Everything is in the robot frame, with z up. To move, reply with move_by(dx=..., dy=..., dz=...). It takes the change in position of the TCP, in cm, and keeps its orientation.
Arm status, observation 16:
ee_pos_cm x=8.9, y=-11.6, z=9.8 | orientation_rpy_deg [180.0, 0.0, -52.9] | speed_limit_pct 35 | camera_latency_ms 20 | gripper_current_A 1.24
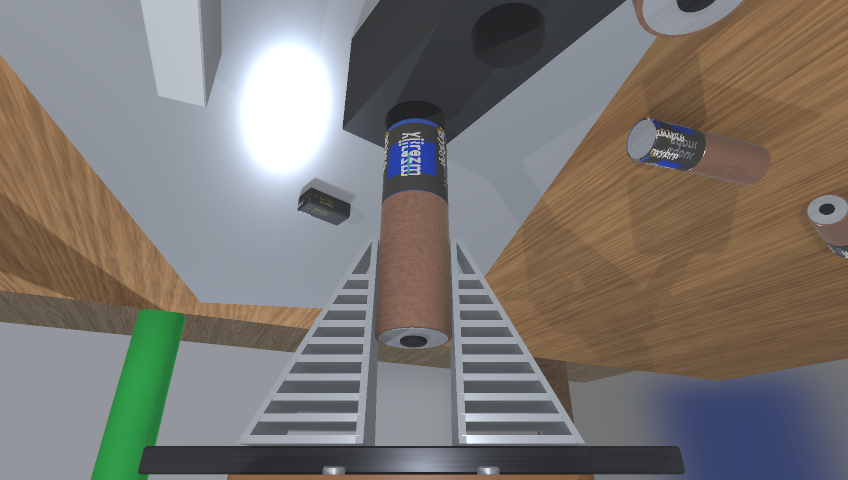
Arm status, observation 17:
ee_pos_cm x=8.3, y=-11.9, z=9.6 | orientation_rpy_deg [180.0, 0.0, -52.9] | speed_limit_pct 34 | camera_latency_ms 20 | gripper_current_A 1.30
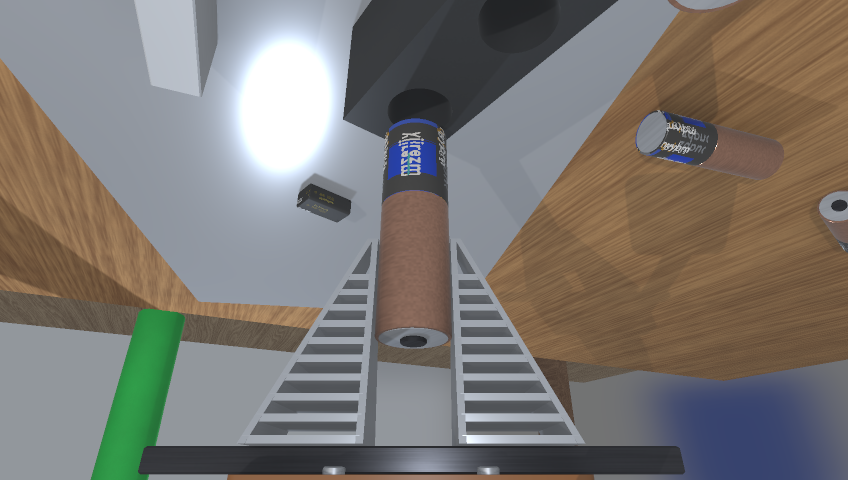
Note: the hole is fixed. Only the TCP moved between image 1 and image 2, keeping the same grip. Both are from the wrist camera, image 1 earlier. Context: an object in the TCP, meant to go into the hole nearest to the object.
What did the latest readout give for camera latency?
20 ms
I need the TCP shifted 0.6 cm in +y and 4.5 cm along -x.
move_by(dx=-4.5, dy=0.6, dz=0.0)
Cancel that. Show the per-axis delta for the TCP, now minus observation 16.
x=-0.6, y=-0.3, z=-0.2
